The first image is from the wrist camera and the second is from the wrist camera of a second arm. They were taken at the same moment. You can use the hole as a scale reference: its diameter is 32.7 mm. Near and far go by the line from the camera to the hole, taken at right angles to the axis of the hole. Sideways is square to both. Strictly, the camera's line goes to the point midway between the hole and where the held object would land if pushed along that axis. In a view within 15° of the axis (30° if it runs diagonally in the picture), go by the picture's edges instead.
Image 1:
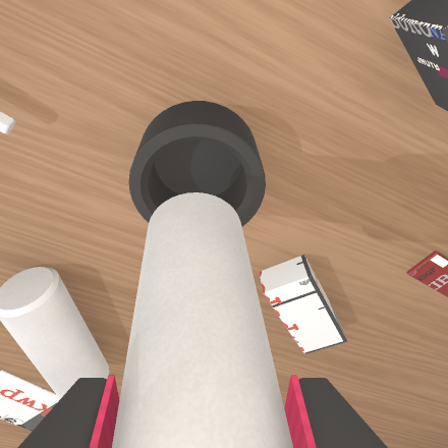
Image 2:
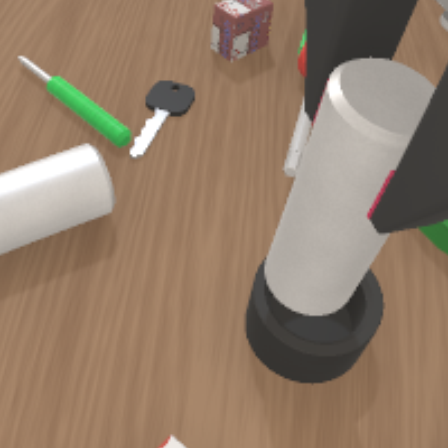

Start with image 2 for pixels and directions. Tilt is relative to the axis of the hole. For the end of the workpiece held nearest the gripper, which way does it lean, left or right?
right
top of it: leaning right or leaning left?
right
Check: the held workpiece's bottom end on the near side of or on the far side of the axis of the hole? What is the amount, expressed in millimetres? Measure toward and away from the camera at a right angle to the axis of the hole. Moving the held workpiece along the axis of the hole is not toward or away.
4.1 mm to the near side
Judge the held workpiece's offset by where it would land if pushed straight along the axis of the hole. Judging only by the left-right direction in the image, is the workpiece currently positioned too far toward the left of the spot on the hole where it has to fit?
Yes
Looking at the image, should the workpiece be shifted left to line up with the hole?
No
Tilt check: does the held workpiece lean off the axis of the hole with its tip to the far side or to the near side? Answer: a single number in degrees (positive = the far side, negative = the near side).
+1
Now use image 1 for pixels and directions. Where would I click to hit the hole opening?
(197, 189)
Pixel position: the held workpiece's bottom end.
(194, 229)
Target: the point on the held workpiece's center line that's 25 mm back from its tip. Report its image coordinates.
(196, 290)
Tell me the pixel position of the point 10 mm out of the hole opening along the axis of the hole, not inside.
(196, 207)
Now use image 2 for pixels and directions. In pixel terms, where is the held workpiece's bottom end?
(308, 277)
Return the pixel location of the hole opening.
(319, 294)
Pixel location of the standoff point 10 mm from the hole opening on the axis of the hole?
(327, 277)
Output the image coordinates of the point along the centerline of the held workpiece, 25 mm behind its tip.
(330, 231)
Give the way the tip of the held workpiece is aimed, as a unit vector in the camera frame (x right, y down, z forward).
[-0.07, 0.49, 0.87]
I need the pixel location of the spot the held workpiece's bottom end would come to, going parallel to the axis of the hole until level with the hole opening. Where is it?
(300, 297)
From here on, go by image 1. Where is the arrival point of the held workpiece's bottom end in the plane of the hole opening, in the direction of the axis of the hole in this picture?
(195, 206)
